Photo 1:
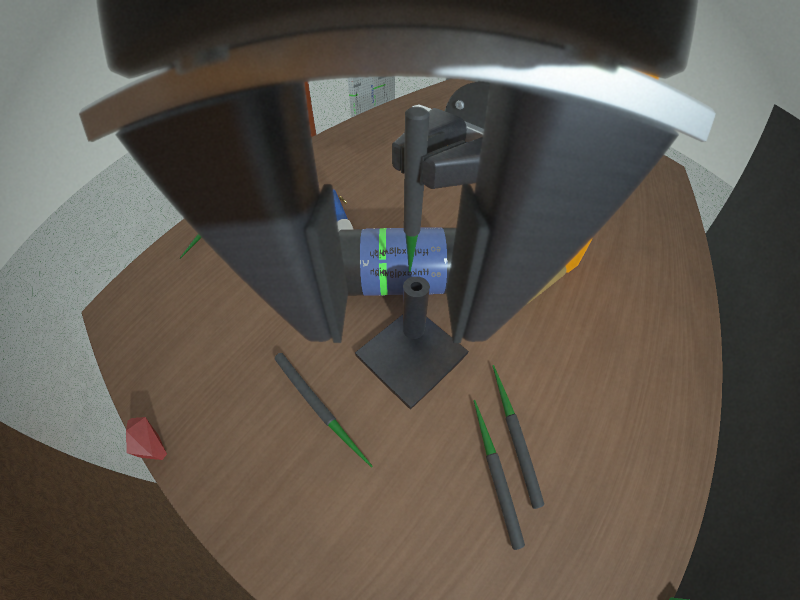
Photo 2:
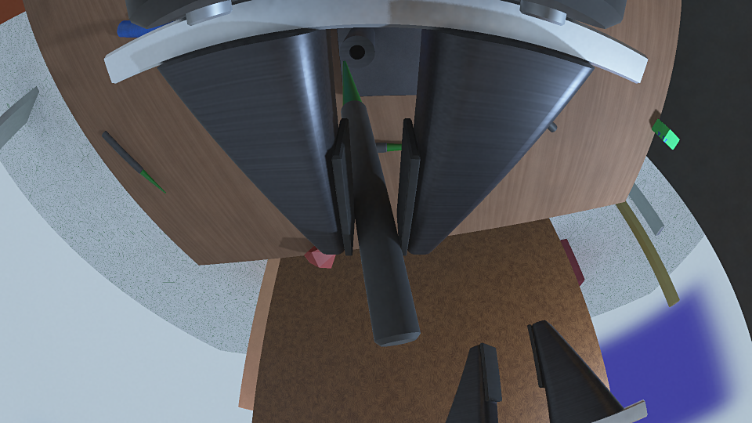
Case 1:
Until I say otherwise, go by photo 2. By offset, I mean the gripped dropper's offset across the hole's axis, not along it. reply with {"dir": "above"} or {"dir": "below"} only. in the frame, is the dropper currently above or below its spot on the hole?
{"dir": "below"}
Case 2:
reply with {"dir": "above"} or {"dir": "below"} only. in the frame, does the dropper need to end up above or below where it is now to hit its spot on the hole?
{"dir": "above"}
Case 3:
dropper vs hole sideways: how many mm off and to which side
5.3 mm, left
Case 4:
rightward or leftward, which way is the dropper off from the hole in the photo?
leftward
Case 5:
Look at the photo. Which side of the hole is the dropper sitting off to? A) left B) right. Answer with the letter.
A
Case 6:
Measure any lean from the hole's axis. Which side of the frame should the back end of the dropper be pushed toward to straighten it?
Left
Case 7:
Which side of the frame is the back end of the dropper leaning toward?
Right
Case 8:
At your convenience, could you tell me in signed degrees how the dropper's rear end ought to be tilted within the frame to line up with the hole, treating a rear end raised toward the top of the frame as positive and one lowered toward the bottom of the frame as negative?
+8.2°
